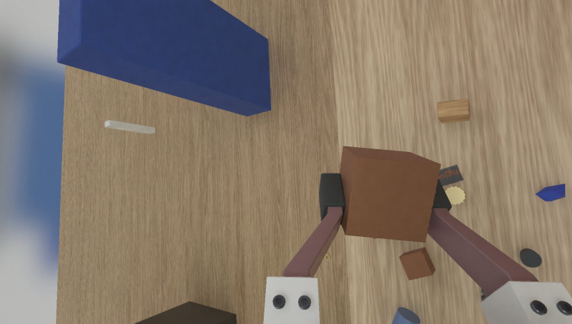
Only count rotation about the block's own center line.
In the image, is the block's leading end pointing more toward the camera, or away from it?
Away
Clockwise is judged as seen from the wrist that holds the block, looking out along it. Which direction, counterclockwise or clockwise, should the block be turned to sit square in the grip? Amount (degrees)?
Counterclockwise, 5 degrees
